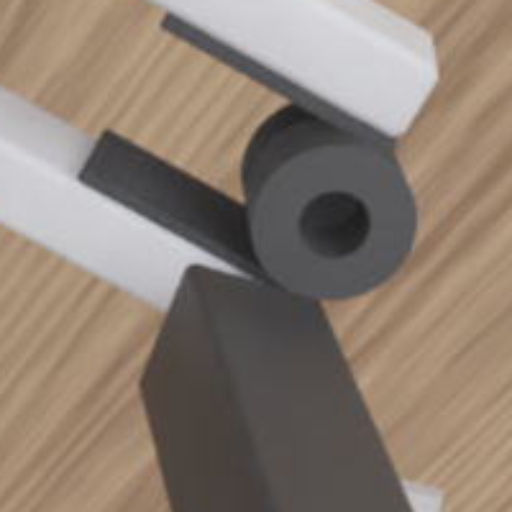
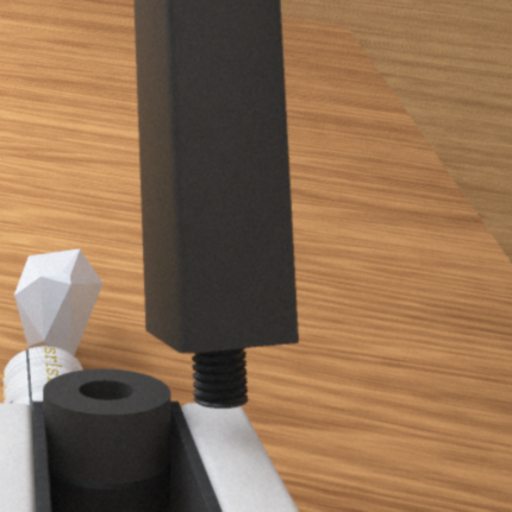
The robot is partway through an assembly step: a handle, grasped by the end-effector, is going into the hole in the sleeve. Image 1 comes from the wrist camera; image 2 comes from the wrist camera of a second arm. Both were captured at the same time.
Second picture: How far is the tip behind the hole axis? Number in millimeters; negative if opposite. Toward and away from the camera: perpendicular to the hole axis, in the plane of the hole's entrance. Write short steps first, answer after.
The second picture: tip at (220, 401), hole at (106, 389)
The first picture: tip at (218, 311), hole at (334, 225)
Let g be the gap along the axis, d the offset away from the second picture's camera, and s the offset to the right in the second picture
s ≈ 21.2 mm
In the second picture it looks -1.5 mm out along the axis: 0.94 g + 0.35 d - 0.03 s = -1.5
In the first picture it looks 7.0 mm out along the axis: 0.39 g + 0.78 d + 0.49 s = 7.0
Solving: g = 0.9 mm, d = -4.8 mm
=> -4.8
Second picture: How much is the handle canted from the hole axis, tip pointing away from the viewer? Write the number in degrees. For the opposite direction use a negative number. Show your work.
If it were straight, the handle would be seen about 69° from end-on
It's seen about 73° from end-on
Its back end leans 73 - 69 = 4° away from the viewer, so its tip points toward the viewer
=> -4
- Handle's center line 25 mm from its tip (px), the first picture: (244, 387)
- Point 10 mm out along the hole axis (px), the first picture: (342, 251)
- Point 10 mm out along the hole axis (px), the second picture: (106, 340)
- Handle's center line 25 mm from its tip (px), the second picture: (214, 265)
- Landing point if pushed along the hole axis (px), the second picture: (220, 404)
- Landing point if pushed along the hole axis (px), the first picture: (218, 309)
